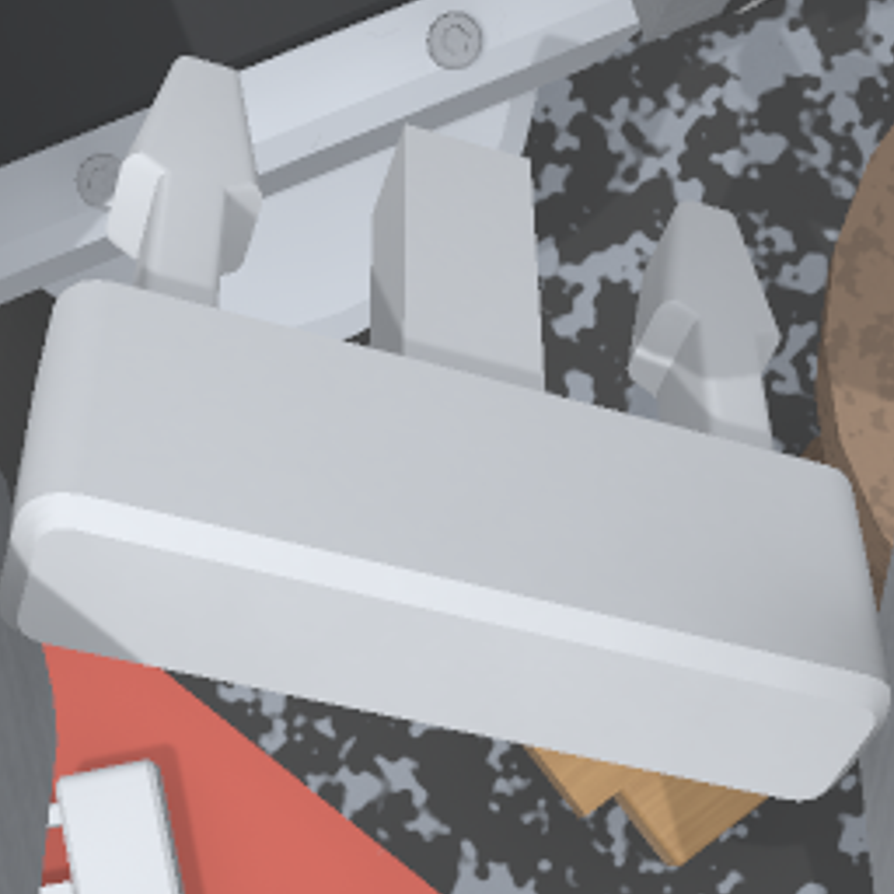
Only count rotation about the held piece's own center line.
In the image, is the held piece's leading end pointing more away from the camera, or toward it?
away
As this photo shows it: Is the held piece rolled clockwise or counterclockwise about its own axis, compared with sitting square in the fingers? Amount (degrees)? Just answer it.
19° clockwise
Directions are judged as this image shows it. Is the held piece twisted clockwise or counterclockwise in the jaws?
clockwise
